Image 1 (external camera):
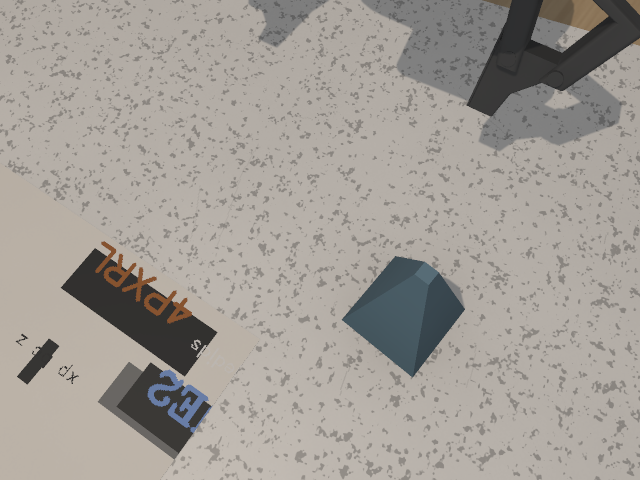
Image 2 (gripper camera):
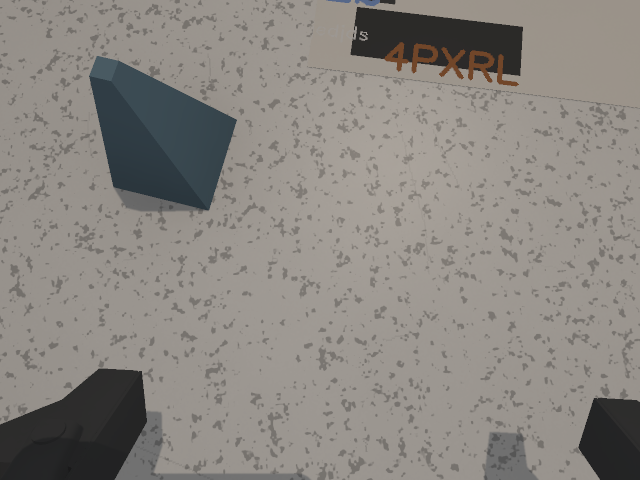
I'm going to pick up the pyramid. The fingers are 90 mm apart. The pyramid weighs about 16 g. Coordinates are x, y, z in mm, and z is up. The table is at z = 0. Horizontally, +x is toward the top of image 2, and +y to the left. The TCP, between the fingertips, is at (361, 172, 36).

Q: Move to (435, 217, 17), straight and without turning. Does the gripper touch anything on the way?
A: No.
